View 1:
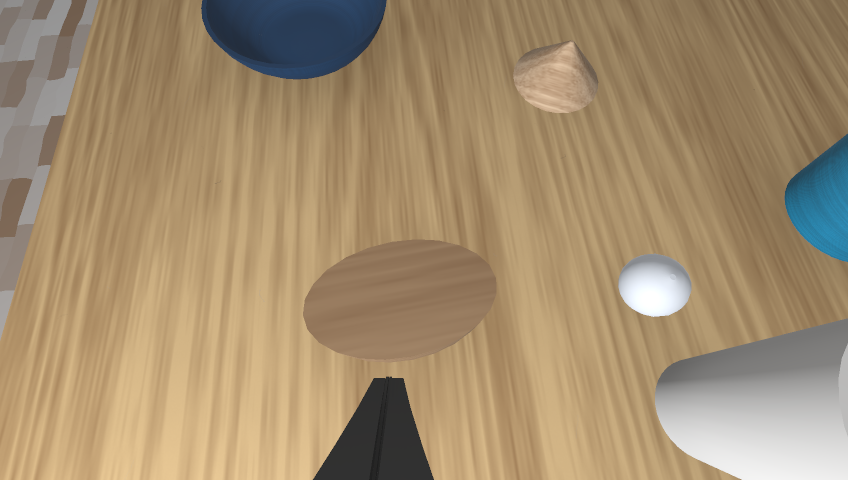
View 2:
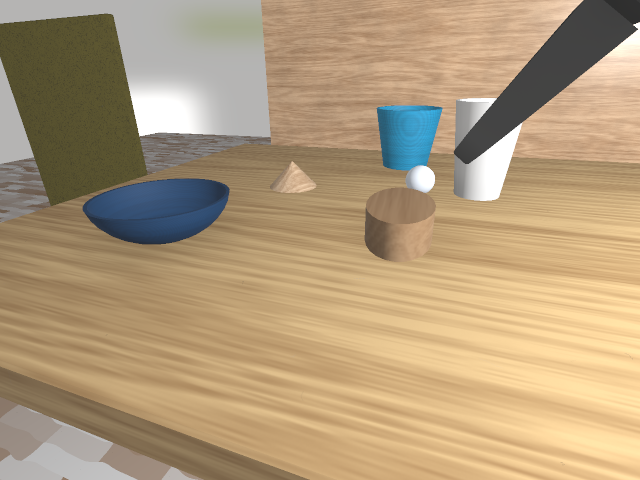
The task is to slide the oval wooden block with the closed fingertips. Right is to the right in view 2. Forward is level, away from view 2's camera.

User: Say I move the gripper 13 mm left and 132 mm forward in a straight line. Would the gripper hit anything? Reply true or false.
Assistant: false
